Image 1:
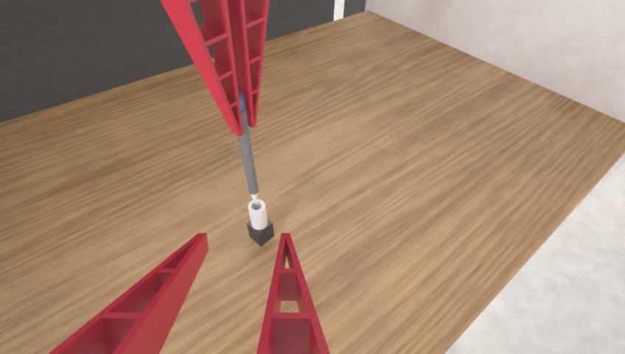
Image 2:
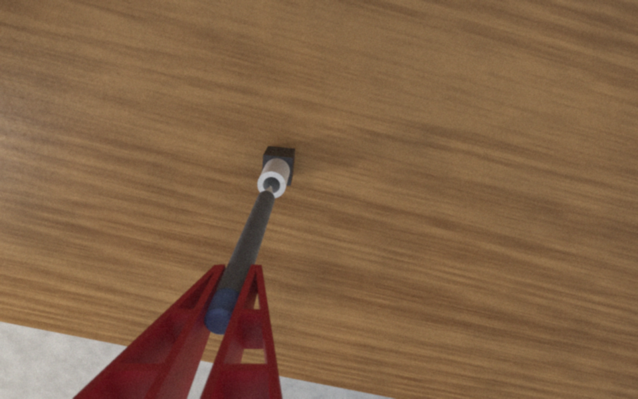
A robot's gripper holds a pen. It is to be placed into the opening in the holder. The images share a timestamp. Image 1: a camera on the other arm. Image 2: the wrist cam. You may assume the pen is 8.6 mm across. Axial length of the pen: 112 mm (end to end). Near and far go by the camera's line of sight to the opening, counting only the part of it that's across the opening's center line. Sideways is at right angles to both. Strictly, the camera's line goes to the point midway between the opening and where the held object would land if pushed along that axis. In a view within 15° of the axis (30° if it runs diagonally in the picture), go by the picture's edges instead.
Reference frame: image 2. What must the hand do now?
It's lined up and straight, so push it straight in.
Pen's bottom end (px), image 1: (256, 204)
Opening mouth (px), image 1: (256, 205)
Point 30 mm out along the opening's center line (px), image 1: (252, 183)
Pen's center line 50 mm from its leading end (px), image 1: (248, 164)
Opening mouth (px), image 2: (271, 185)
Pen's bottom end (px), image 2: (270, 186)
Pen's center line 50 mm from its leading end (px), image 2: (255, 226)
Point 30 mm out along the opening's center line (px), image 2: (263, 206)
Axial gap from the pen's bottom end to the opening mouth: 2.5 mm
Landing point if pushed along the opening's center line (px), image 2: (271, 185)
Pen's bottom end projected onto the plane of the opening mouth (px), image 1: (256, 205)
